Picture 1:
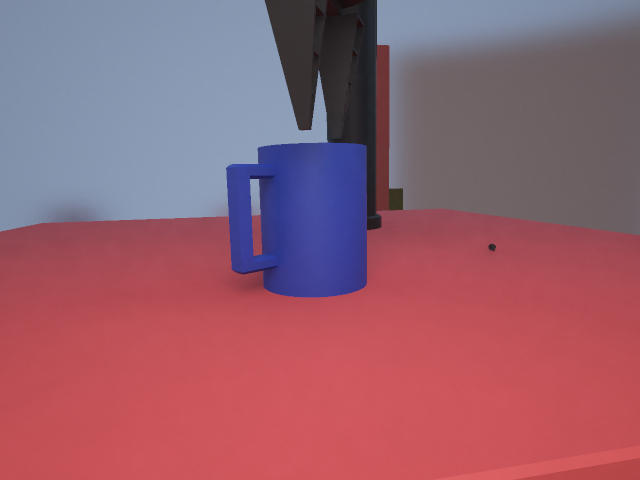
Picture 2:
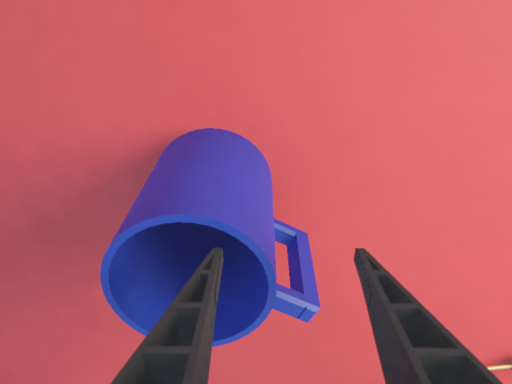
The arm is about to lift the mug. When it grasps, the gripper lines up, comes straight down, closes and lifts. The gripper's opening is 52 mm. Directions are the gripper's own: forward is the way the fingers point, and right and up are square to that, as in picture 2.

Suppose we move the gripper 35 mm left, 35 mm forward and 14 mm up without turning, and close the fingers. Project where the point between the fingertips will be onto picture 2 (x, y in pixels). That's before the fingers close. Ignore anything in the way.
(208, 182)

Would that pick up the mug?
No.
